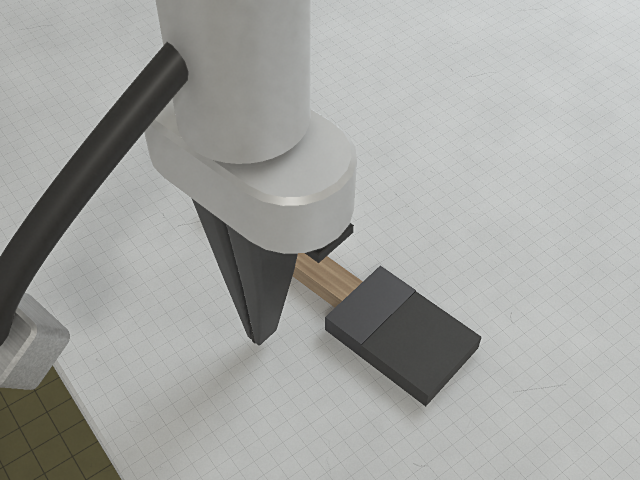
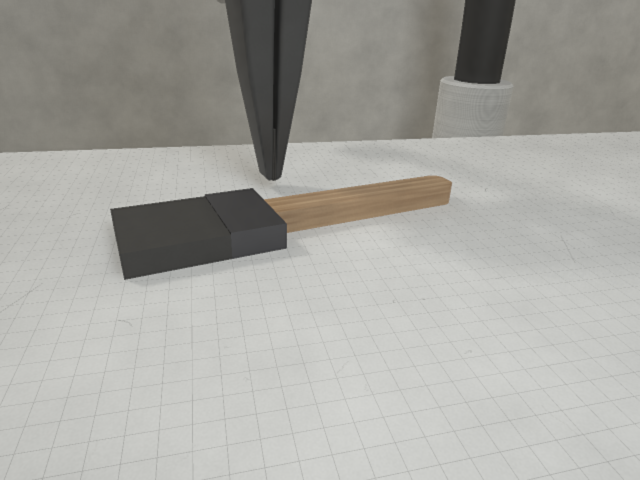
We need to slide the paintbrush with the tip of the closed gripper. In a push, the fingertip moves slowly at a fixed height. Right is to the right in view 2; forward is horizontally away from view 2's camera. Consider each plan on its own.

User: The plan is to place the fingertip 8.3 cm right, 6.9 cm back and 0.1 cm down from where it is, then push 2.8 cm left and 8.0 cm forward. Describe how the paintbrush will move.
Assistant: It slides, and turns counterclockwise by about 30° (seen from above).

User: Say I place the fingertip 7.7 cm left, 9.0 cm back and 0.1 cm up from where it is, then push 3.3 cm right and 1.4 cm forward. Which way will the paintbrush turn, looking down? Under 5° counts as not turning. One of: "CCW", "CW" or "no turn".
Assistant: no turn

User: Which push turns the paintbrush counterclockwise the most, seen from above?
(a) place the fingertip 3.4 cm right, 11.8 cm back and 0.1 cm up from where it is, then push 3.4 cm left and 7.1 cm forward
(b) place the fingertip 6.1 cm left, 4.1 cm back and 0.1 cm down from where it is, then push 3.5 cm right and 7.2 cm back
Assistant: (b)

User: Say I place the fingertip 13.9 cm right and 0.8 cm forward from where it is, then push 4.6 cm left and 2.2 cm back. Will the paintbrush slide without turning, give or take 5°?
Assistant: Yes

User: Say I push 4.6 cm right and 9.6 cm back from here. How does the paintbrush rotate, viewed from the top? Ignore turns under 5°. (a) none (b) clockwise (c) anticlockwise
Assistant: b

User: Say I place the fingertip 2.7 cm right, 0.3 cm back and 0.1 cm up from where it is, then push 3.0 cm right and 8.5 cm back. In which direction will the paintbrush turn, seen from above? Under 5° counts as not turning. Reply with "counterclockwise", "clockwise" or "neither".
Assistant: clockwise

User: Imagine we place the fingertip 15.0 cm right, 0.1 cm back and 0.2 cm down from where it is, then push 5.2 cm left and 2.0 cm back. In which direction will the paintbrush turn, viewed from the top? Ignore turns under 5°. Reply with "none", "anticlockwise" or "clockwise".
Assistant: none

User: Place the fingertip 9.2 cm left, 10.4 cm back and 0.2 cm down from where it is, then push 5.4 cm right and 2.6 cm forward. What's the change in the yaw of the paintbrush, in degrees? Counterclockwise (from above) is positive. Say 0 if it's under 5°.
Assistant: 0

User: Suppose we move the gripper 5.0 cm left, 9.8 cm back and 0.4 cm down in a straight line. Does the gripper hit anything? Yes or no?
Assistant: Yes
